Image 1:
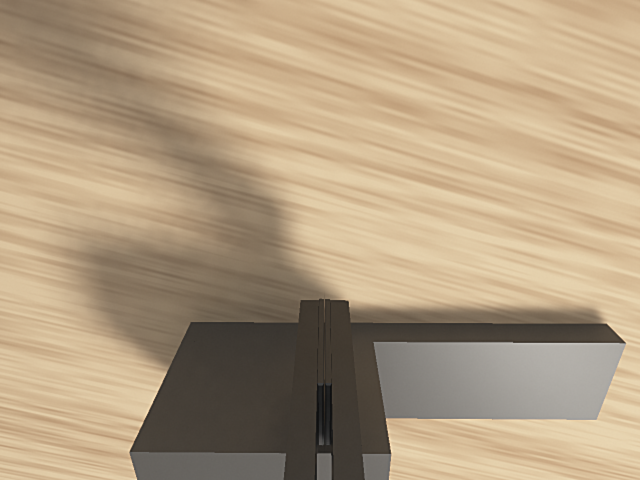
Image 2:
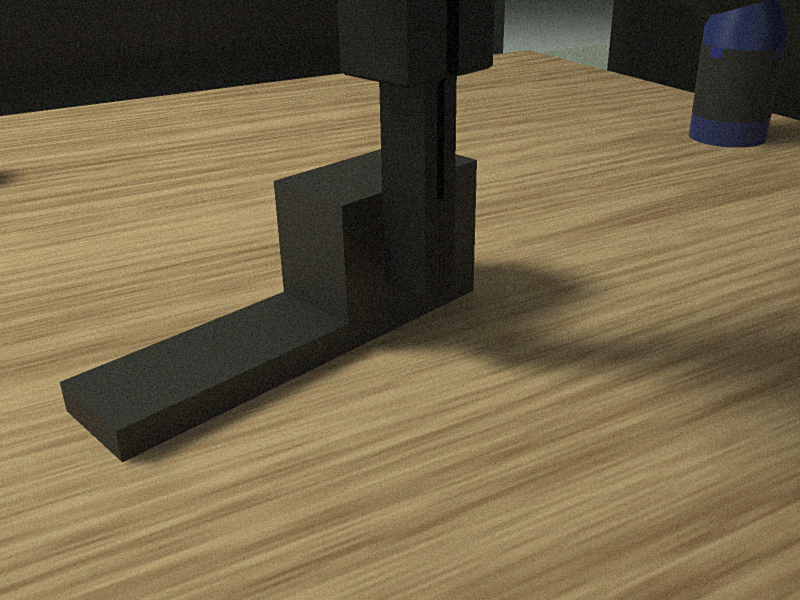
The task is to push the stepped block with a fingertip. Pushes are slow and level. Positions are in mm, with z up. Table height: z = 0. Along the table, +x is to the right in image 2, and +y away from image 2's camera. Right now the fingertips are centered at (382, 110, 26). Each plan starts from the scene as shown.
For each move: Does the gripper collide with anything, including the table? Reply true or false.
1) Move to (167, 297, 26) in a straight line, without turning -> true
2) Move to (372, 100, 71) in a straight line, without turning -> false
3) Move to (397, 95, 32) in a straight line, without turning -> false
